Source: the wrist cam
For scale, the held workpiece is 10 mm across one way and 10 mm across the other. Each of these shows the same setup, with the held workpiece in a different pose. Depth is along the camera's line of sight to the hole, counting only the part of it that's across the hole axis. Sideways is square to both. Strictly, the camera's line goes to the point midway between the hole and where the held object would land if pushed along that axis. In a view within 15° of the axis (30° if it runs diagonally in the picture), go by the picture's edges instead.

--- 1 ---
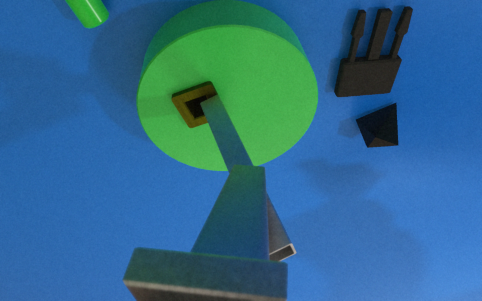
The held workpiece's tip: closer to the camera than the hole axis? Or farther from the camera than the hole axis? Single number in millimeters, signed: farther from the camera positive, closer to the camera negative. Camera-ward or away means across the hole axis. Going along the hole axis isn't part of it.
-2
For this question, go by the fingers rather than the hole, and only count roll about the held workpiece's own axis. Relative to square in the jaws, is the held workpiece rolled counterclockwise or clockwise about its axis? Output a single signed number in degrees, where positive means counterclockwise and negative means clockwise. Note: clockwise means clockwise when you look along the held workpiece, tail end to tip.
+17
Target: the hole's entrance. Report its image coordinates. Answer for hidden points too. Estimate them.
(199, 107)
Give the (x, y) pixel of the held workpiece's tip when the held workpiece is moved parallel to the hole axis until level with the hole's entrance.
(212, 103)
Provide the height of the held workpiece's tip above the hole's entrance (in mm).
2

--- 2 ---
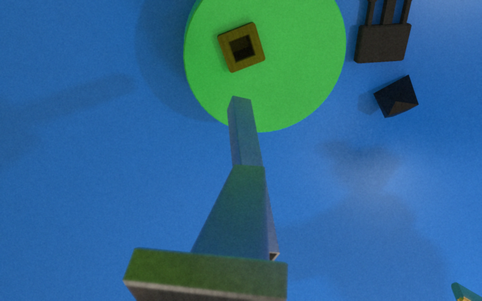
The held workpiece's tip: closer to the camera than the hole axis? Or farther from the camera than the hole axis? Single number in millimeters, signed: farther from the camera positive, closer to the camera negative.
+17
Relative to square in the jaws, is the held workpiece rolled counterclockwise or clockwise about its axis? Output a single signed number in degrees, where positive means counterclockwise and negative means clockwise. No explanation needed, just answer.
-20
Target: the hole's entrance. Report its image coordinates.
(242, 48)
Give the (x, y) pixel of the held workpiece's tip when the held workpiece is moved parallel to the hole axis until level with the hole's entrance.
(232, 86)
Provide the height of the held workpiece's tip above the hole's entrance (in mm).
28

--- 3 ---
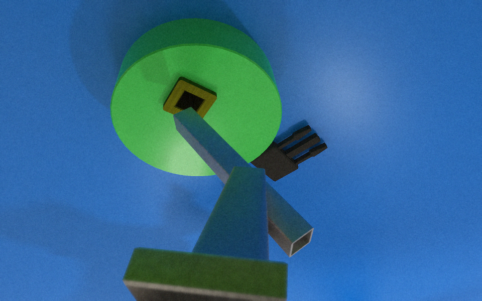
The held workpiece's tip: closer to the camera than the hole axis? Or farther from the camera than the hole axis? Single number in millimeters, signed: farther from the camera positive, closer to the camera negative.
-1
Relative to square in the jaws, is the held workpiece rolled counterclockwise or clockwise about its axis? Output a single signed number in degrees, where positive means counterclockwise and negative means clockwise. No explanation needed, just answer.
0
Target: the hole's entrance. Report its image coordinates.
(189, 103)
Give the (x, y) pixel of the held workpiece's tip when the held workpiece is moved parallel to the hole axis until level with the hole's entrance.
(184, 101)
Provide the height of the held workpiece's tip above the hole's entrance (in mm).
14

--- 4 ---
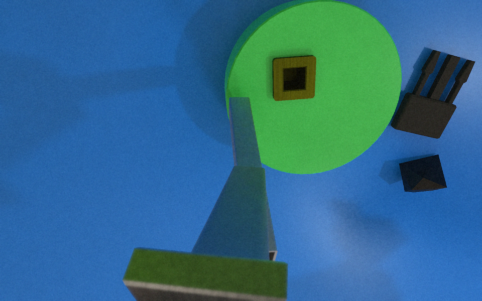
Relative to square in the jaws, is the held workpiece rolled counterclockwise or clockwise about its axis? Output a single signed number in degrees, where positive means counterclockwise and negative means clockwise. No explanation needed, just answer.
-5
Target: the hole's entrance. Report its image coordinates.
(294, 79)
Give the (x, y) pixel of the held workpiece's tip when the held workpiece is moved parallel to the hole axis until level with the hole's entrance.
(238, 102)
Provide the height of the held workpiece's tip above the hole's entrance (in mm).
4

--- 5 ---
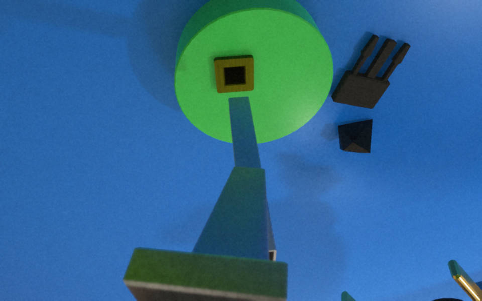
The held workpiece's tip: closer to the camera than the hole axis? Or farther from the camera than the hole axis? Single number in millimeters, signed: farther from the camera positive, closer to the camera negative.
0
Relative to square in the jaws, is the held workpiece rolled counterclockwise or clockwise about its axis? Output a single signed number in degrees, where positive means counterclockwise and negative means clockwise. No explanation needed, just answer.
0
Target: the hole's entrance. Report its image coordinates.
(234, 76)
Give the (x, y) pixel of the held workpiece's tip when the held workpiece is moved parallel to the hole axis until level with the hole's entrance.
(234, 76)
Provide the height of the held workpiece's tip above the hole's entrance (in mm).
26

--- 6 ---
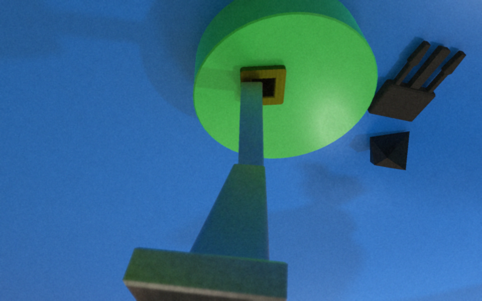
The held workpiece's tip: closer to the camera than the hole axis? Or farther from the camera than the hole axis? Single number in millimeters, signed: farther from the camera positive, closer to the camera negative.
-1
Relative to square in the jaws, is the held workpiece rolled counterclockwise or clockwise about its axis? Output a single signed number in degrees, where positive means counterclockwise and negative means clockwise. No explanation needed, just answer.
-1
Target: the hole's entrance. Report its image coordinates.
(262, 88)
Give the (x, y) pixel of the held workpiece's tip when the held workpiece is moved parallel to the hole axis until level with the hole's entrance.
(251, 88)
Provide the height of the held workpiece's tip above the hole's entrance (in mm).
1

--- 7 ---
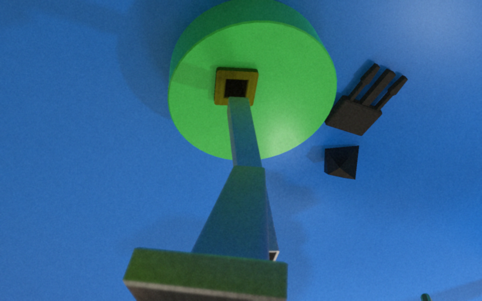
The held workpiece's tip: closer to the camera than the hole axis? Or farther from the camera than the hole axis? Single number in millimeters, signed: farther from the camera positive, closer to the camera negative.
+2
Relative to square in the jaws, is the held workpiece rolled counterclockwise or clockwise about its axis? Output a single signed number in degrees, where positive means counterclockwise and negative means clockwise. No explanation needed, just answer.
-9
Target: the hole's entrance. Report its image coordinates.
(235, 89)
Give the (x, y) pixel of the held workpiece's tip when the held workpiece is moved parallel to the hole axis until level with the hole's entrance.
(235, 92)
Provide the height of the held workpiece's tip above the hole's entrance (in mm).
11

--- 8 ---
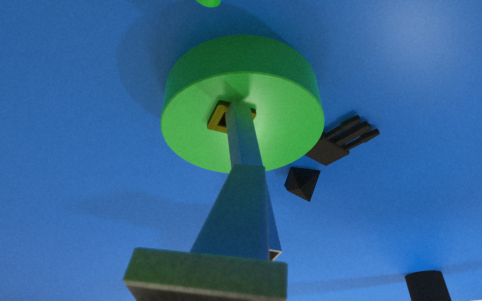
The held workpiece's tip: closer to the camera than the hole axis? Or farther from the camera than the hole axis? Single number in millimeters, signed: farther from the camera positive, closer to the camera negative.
-11
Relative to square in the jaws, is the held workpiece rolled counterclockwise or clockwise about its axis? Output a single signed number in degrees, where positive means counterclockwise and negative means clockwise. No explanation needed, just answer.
-27
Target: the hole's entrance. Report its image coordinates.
(231, 121)
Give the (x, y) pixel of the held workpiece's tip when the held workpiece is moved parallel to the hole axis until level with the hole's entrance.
(237, 108)
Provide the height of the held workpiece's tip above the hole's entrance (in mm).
1
